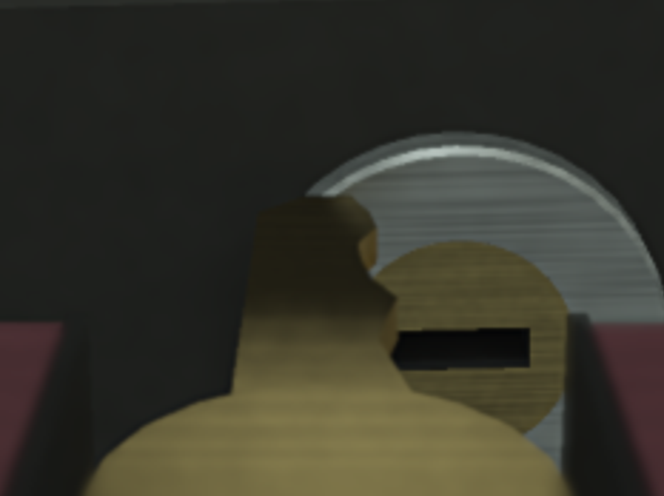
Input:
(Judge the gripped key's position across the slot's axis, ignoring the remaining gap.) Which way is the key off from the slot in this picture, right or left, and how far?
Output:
Left, 7.0 mm
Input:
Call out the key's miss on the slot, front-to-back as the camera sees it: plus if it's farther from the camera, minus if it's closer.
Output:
-9.8 mm
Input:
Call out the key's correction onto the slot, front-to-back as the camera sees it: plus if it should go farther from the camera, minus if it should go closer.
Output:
+9.8 mm
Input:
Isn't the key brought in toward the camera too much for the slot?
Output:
Yes
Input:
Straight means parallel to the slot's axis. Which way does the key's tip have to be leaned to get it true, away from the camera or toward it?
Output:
Toward
